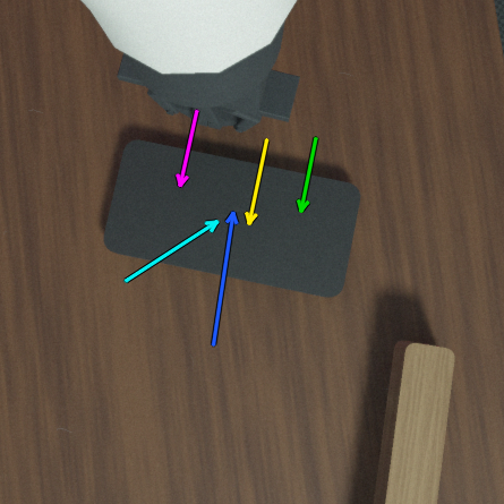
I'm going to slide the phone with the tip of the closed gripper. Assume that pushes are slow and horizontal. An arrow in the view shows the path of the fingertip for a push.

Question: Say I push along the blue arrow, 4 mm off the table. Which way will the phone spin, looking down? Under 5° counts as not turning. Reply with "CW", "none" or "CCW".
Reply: none
